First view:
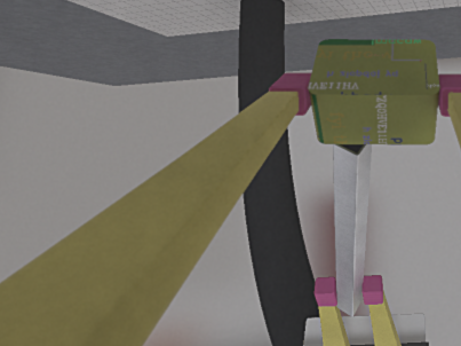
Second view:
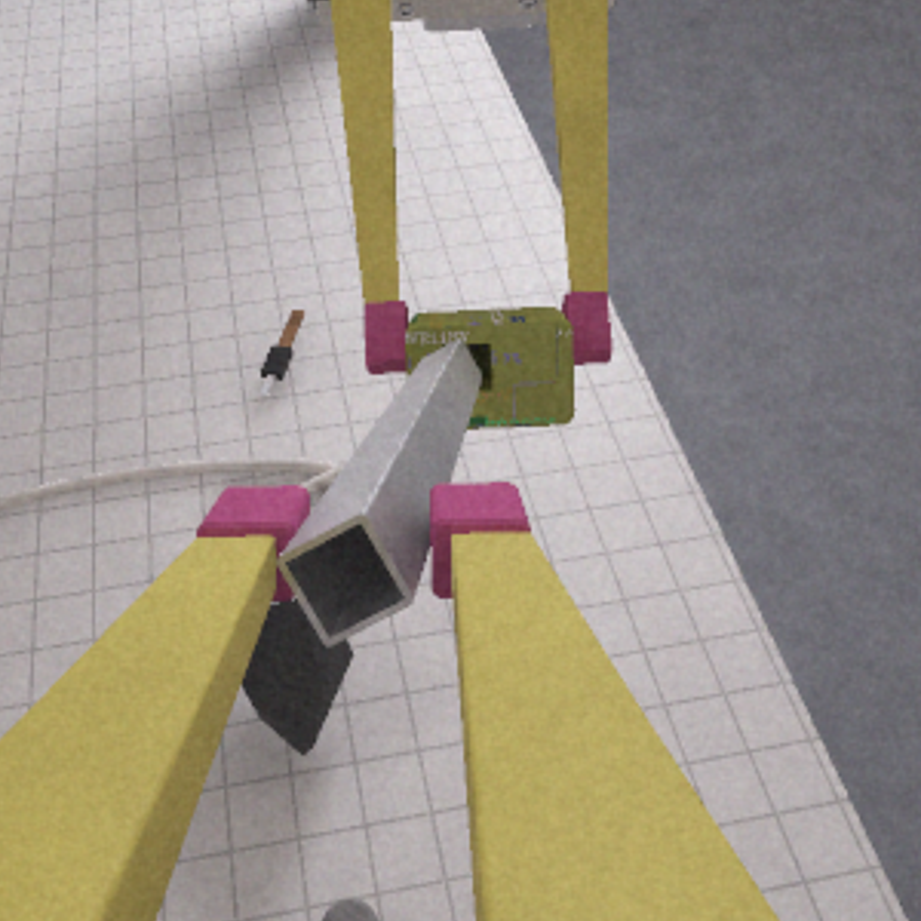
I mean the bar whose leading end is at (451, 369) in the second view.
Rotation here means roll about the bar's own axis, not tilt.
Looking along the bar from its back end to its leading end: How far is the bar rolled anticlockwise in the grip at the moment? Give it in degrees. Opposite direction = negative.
29

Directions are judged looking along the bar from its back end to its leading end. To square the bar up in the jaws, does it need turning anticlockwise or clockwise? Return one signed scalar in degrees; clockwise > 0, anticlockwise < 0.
29

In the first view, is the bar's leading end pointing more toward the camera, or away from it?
Toward
